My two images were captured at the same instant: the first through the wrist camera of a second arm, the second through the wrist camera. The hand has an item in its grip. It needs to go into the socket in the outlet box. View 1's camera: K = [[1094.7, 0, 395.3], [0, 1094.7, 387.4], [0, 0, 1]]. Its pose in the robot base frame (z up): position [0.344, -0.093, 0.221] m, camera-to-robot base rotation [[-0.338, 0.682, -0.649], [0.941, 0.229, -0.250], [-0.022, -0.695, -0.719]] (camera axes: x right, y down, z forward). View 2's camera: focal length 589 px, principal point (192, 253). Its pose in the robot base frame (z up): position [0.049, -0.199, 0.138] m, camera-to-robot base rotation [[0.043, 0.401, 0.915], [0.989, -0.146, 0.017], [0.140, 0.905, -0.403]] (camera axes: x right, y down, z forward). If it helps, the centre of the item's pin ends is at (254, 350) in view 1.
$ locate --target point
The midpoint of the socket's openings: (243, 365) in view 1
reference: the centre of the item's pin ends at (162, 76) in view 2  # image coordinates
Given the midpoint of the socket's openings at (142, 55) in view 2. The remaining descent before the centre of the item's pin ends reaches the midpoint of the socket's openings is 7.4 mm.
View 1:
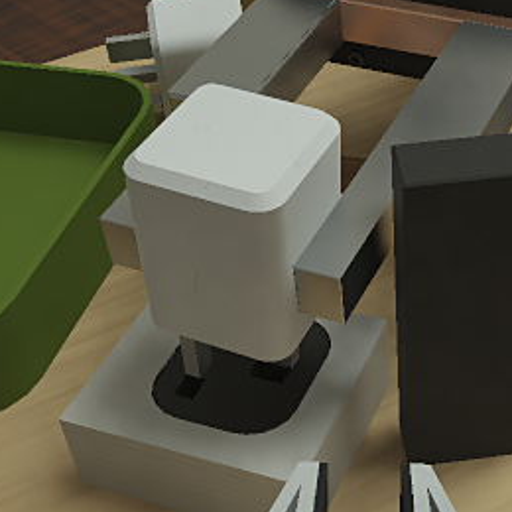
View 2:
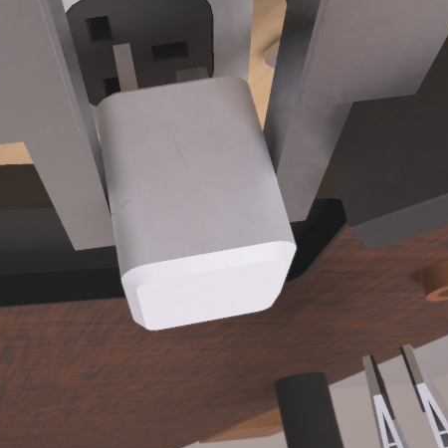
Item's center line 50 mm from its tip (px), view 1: (238, 186)

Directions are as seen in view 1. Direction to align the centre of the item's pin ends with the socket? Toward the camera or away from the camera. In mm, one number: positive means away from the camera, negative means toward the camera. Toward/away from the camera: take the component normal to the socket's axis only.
+3

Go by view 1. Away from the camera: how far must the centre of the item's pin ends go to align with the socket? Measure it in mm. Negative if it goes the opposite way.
+3
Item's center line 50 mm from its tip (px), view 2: (199, 245)
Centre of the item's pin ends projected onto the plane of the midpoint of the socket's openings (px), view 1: (257, 371)

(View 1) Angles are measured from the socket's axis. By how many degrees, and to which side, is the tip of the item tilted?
2.5° to the left

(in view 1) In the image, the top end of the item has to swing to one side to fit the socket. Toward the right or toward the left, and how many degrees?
Toward the left, 2.5°
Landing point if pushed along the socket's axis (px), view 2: (159, 55)
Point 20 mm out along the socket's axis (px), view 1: (232, 306)

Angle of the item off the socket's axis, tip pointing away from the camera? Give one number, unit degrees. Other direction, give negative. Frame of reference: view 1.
+1.4
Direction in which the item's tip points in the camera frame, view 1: [-0.02, 0.68, 0.73]

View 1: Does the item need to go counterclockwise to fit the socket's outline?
Yes

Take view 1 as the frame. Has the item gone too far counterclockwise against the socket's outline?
No
